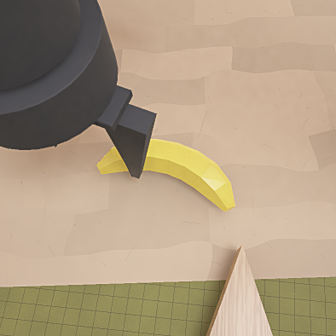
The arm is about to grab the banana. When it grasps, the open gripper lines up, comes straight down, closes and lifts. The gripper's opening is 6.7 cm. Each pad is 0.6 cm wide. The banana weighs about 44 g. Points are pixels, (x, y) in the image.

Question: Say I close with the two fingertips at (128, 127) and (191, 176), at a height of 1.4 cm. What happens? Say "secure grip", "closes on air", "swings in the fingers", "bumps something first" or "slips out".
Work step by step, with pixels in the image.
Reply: Way in: a finger hits the banana at (193, 169).
Answer: bumps something first
